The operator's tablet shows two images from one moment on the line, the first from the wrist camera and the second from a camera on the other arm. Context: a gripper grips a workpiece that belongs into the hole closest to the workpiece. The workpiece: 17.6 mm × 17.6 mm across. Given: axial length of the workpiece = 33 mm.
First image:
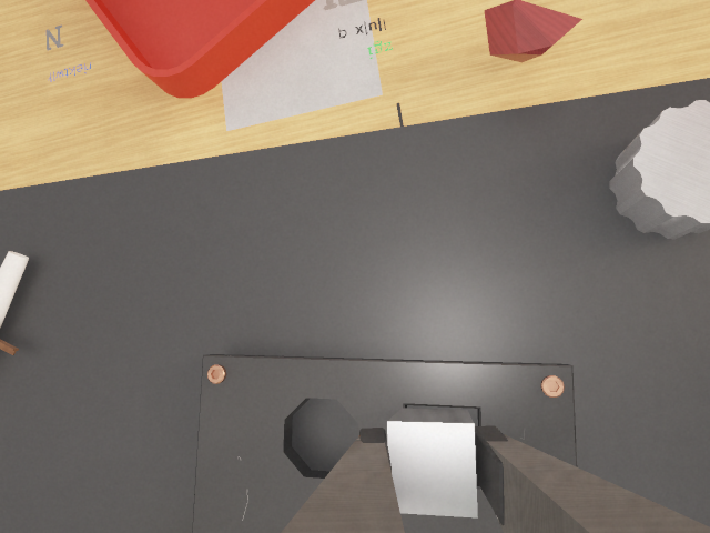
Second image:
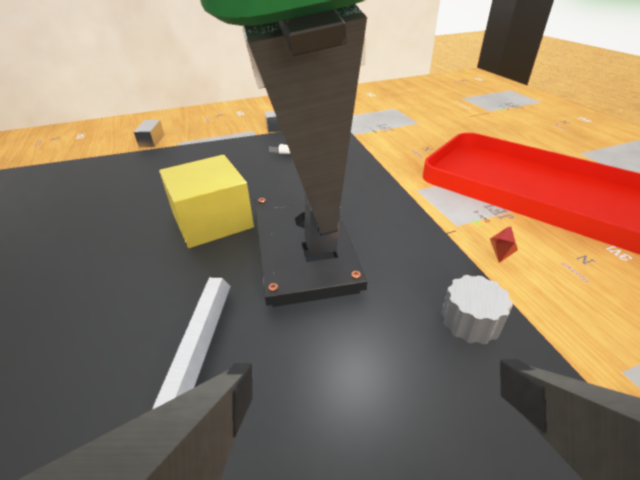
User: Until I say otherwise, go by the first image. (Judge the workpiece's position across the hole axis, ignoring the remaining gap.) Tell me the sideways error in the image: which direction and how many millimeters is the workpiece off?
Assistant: Left, 1.7 mm
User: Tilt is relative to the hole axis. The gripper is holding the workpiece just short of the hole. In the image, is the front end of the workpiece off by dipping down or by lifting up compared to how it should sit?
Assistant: down
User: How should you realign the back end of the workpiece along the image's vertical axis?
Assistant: Tilt it down
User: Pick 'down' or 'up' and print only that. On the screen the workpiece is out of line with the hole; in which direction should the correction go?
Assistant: down
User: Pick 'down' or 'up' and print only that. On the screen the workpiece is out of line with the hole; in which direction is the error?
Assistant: up
